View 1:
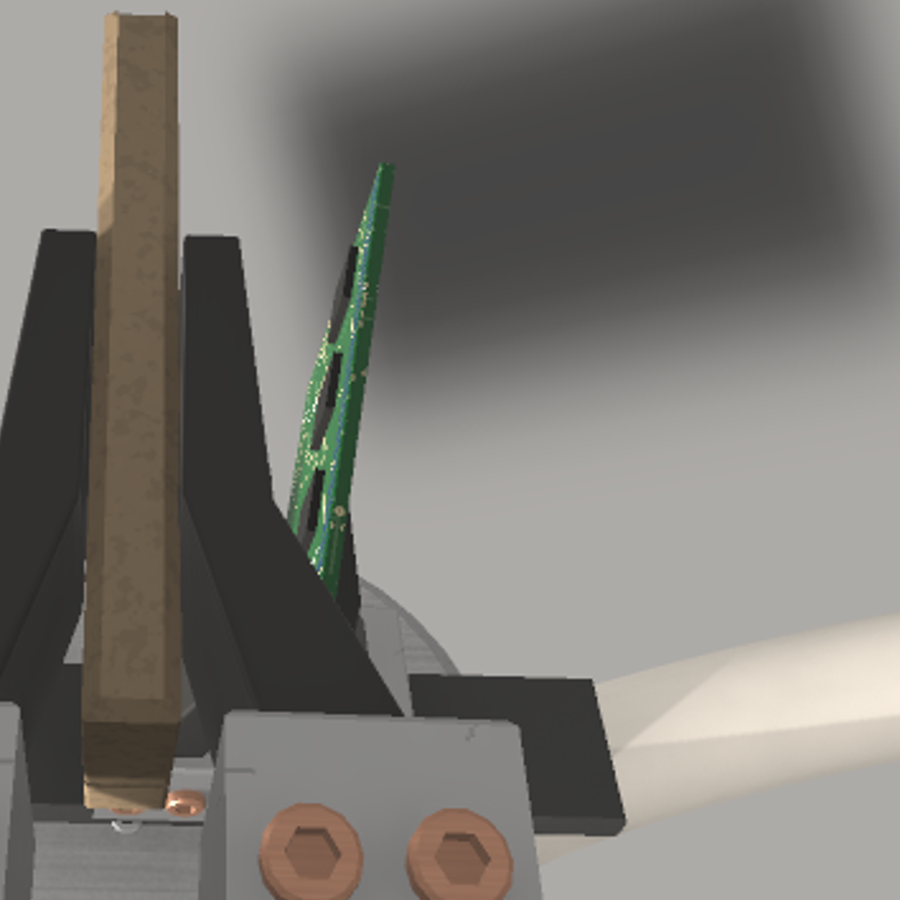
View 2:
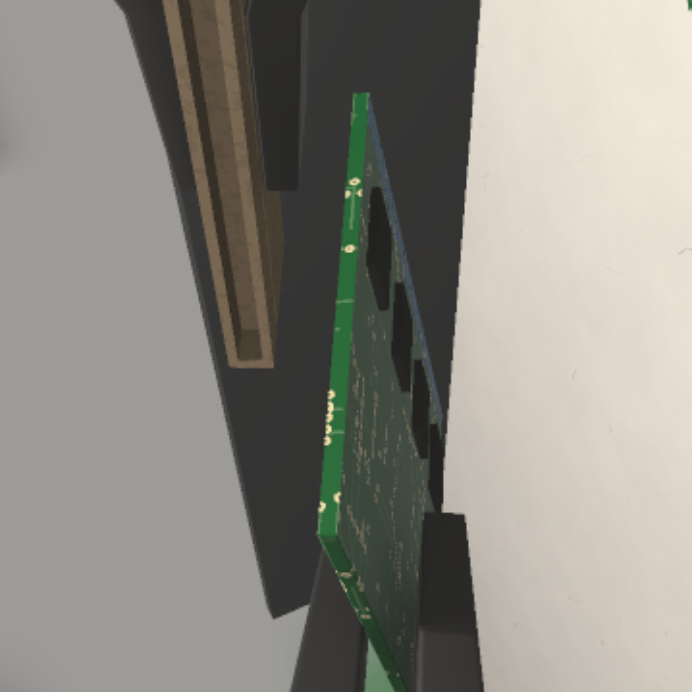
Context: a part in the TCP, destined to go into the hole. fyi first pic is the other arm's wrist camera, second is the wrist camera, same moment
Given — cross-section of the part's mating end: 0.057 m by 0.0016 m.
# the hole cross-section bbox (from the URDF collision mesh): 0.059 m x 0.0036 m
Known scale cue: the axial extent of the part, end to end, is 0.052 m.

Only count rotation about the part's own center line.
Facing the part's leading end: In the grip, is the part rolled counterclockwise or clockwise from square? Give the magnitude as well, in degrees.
Clockwise, 11 deg
